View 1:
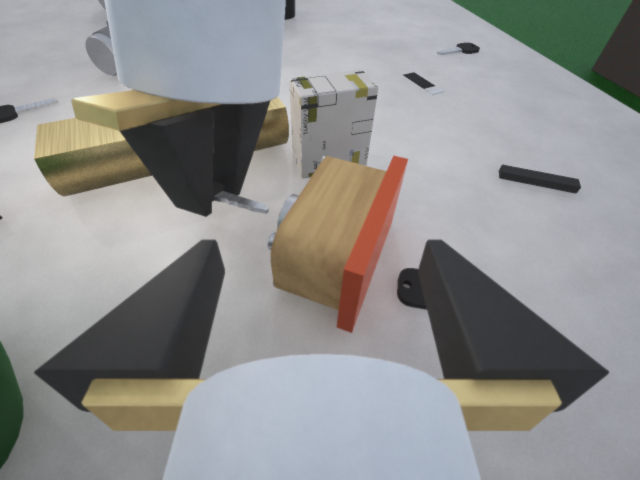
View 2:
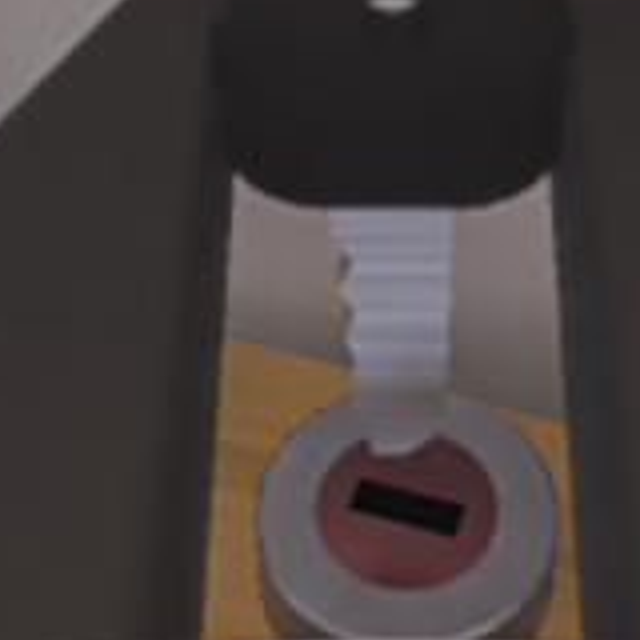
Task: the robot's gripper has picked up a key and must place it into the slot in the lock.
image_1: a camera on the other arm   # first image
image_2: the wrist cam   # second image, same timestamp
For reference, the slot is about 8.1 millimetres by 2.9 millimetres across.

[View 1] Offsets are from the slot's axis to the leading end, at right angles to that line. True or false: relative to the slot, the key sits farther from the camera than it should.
False
